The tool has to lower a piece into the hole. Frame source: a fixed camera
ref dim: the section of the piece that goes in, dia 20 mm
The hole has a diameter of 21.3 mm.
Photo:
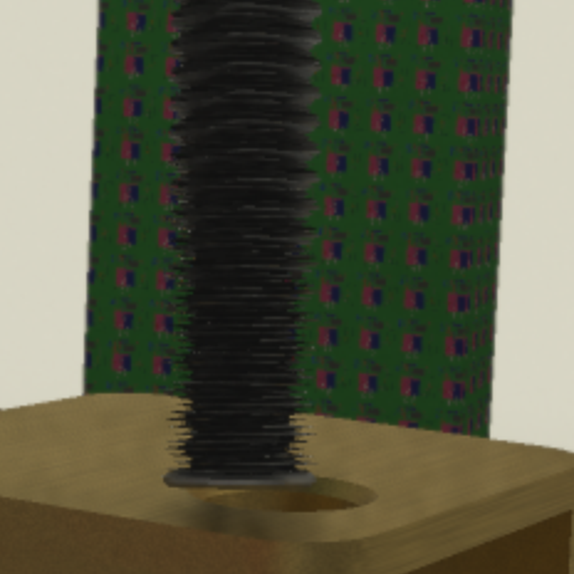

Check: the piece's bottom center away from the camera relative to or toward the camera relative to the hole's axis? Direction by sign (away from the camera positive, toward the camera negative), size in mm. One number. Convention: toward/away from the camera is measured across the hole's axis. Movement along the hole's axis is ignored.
-10.2
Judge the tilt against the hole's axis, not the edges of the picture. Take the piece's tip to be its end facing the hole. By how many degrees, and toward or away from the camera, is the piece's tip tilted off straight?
9 degrees, toward the camera.
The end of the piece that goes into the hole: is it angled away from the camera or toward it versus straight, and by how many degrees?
Toward the camera, 9°
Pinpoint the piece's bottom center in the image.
[239, 486]
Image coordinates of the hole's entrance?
[282, 491]
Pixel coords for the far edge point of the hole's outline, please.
[282, 476]
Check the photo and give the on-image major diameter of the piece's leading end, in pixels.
142 px
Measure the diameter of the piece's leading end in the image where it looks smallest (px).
6 px
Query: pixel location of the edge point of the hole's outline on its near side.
[282, 508]
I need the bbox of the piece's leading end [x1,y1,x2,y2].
[167, 483, 310, 489]
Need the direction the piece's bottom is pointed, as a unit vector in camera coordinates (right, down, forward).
[-0.01, 1.00, -0.08]
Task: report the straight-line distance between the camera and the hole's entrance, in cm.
28.4 cm
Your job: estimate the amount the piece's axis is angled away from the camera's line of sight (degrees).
88°
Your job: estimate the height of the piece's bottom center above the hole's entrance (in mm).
2.5 mm
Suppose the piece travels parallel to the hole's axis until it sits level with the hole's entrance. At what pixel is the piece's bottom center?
[238, 506]
